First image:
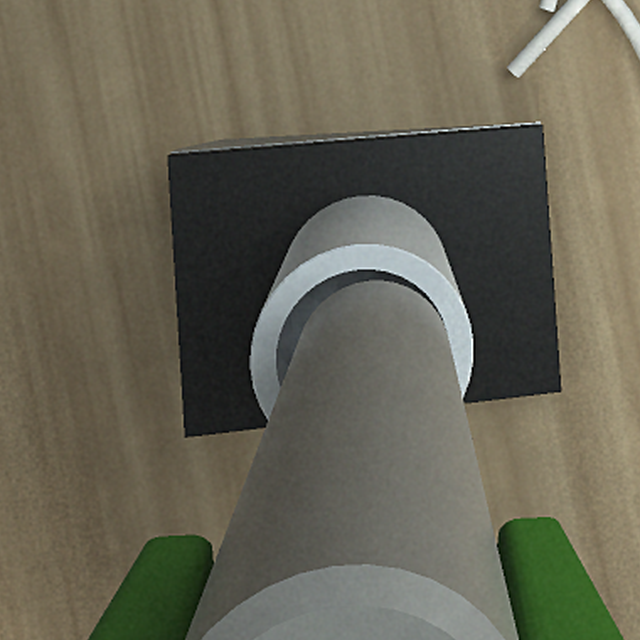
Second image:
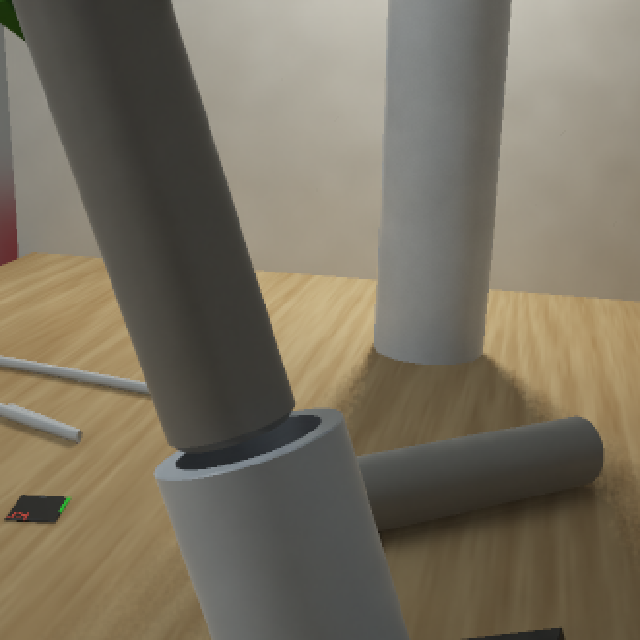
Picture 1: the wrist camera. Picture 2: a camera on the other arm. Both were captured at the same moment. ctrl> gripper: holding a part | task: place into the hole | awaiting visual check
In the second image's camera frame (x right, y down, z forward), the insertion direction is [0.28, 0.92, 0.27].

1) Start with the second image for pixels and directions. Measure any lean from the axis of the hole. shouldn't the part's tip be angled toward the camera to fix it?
yes
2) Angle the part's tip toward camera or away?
toward
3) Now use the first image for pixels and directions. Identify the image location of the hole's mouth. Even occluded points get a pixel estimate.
(363, 355)
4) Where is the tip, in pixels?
(374, 355)
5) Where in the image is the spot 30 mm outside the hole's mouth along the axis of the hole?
(361, 408)
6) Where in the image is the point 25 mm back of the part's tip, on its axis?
(371, 393)
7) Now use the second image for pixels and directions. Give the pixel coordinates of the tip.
(234, 430)
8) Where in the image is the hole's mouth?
(248, 441)
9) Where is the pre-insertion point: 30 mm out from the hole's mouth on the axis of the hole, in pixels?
(205, 307)
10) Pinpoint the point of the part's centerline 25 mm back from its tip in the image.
(197, 319)
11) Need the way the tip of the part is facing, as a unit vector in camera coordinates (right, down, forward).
[0.28, 0.91, 0.31]
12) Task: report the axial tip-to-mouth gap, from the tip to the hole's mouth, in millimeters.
3.2
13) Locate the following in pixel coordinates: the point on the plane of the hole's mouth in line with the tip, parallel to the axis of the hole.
(238, 444)
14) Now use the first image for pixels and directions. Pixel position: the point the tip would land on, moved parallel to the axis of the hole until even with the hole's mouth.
(374, 350)
